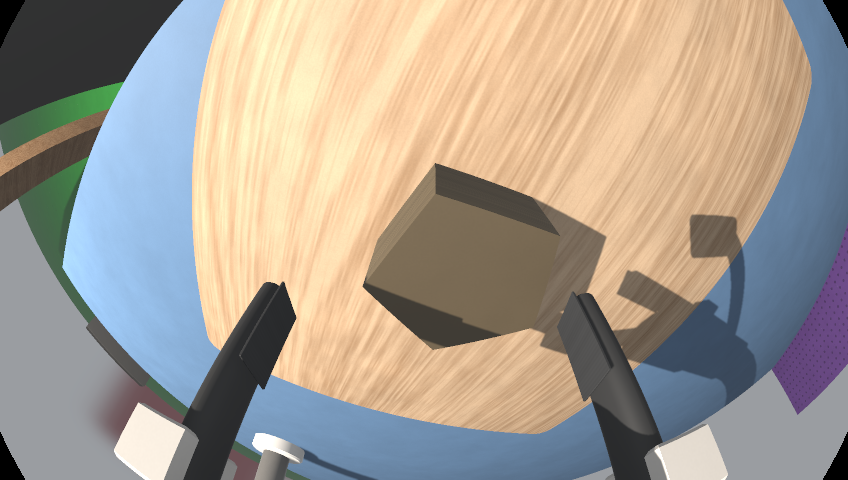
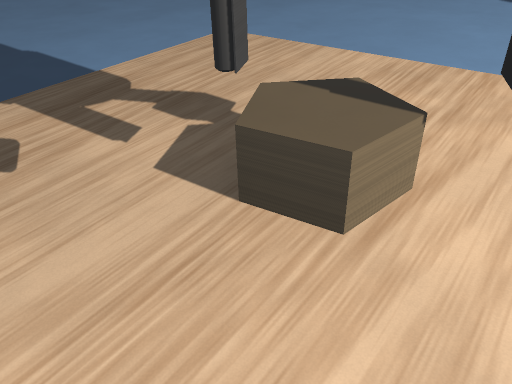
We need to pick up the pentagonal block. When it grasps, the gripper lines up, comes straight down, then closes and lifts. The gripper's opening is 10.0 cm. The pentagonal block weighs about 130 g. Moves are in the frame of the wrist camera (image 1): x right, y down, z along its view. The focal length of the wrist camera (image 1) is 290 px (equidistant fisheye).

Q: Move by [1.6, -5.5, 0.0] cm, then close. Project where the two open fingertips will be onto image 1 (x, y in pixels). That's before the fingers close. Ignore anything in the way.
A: [332, 148] and [597, 163]

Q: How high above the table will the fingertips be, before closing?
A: 2.4 cm

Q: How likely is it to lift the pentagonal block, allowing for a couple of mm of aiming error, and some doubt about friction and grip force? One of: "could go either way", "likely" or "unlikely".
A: unlikely

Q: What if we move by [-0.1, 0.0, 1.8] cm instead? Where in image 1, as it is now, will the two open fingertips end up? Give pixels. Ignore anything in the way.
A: [306, 292] and [542, 300]

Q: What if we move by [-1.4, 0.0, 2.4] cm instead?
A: [286, 288] and [511, 299]

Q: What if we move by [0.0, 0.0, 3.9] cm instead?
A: [325, 284] and [528, 292]

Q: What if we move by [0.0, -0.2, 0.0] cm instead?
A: [290, 294] and [564, 304]

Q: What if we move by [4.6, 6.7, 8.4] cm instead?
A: [419, 373] and [558, 369]

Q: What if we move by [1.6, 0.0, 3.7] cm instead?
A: [355, 286] and [558, 291]

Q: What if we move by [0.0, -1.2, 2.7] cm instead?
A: [315, 263] and [538, 271]
